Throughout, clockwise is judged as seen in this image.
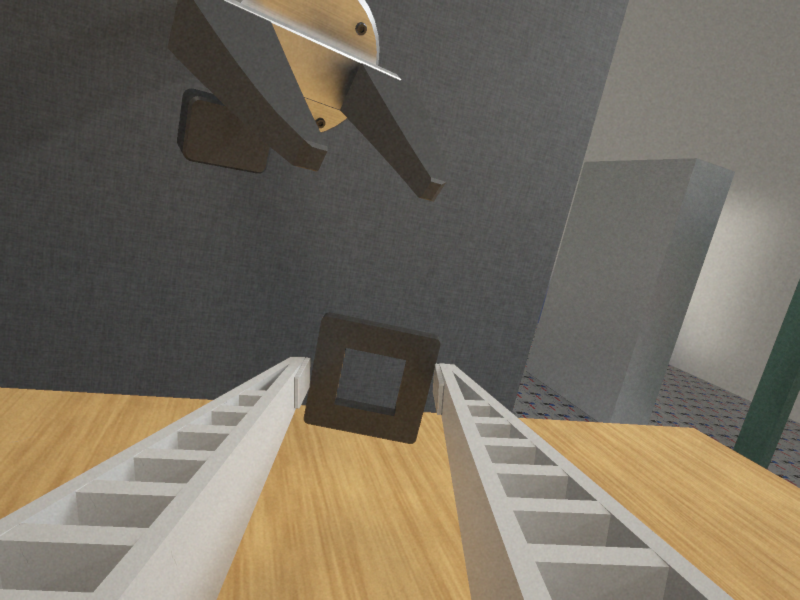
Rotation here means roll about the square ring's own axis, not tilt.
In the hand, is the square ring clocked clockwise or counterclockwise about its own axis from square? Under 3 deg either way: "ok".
Clockwise
